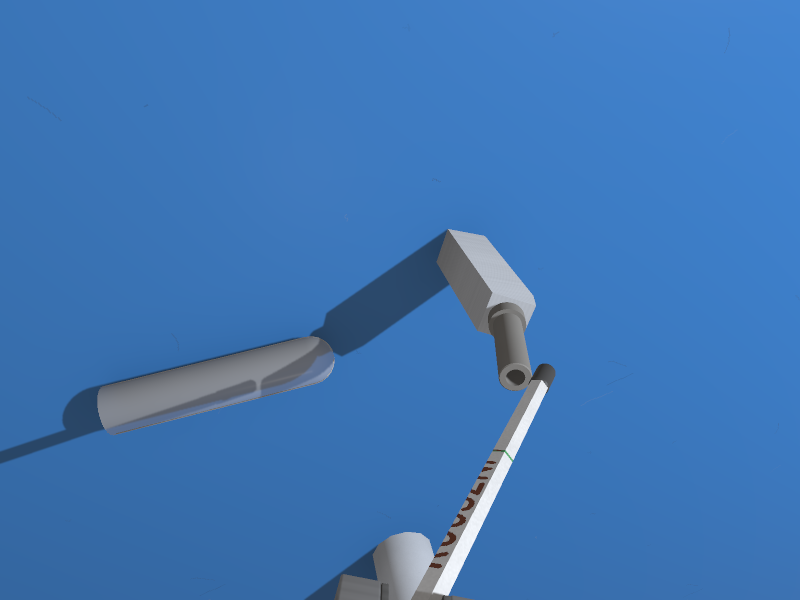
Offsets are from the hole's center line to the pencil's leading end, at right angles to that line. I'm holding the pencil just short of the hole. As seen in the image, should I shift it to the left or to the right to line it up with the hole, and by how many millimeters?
To the left, 12 mm
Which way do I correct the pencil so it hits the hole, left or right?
left
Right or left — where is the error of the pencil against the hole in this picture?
Right
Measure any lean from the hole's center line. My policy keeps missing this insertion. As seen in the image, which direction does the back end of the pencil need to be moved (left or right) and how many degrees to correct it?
Right, 18 degrees
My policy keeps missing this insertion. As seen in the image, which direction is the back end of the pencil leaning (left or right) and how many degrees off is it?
Left, 18 degrees
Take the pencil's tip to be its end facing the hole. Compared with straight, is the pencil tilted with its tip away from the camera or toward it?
It's tilted with its tip away from the camera.
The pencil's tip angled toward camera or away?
away
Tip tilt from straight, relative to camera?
11° away from the camera.
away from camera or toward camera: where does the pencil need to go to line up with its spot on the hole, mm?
away from camera, 8 mm
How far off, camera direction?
8 mm too close to the camera.
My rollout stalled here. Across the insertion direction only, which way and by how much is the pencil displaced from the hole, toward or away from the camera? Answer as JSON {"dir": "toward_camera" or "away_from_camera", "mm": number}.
{"dir": "toward_camera", "mm": 8}
